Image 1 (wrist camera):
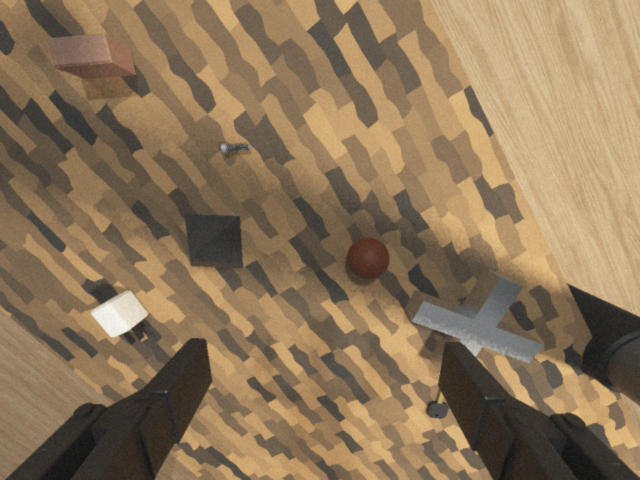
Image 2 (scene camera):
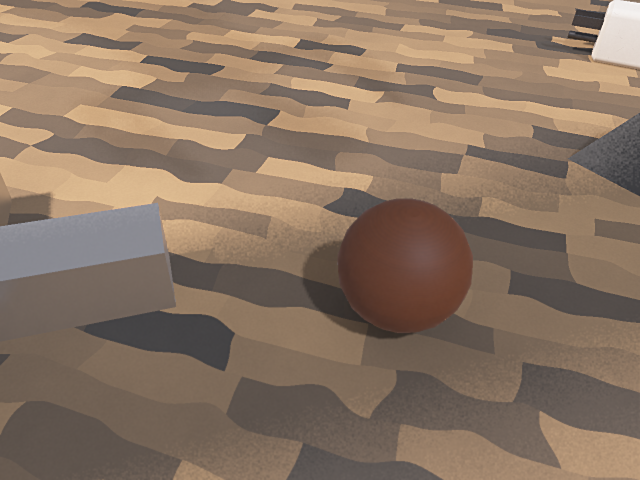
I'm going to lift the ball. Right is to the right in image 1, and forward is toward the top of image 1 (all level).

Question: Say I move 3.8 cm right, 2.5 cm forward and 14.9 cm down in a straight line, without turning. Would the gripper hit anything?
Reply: No.
